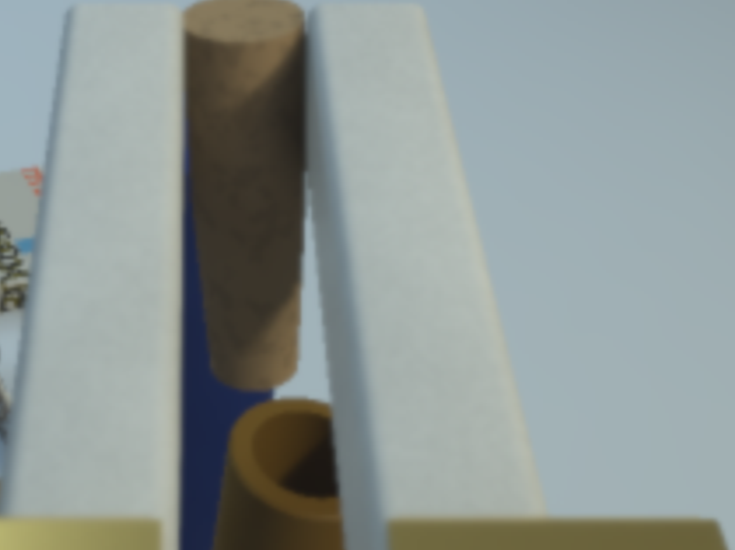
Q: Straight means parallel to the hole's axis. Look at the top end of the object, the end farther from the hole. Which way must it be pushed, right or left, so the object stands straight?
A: Right

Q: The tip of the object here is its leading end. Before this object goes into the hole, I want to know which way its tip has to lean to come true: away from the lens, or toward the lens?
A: Away from the lens

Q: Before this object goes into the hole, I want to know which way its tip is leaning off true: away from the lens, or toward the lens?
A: Toward the lens

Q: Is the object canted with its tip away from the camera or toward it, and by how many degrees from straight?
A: Tip toward the camera, 3°

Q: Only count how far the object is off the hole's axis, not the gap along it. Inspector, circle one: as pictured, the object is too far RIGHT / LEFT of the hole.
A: Left

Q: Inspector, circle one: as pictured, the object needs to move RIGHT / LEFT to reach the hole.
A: Right

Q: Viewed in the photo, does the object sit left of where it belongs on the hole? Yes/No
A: Yes
